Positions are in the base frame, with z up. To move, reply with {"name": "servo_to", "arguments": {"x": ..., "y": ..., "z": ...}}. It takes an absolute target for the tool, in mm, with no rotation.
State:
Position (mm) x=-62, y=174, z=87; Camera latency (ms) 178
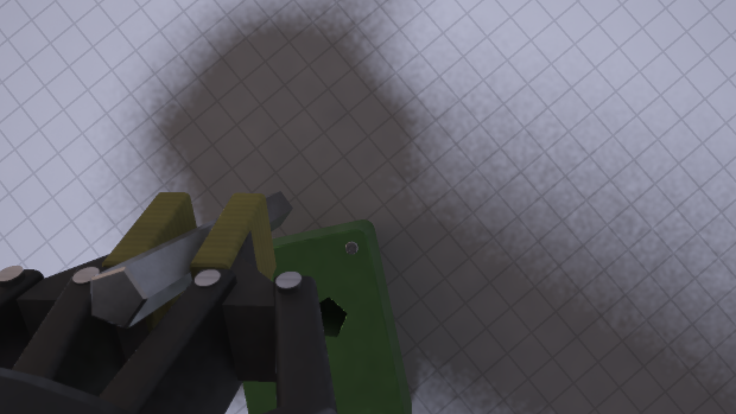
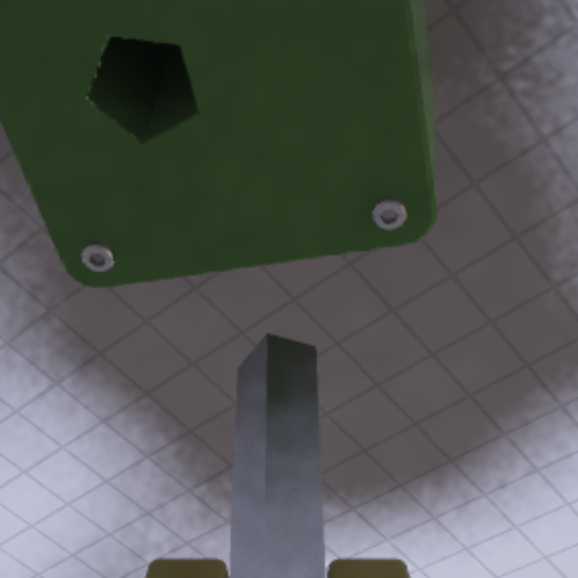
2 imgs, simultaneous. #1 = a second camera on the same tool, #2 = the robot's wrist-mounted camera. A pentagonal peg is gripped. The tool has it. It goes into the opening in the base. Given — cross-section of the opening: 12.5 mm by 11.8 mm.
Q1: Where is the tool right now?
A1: x=-62, y=174, z=87

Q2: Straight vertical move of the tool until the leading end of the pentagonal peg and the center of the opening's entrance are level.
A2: {"name": "servo_to", "arguments": {"x": -62, "y": 174, "z": 82}}

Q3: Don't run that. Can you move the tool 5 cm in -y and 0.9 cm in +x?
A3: {"name": "servo_to", "arguments": {"x": -53, "y": 124, "z": 87}}
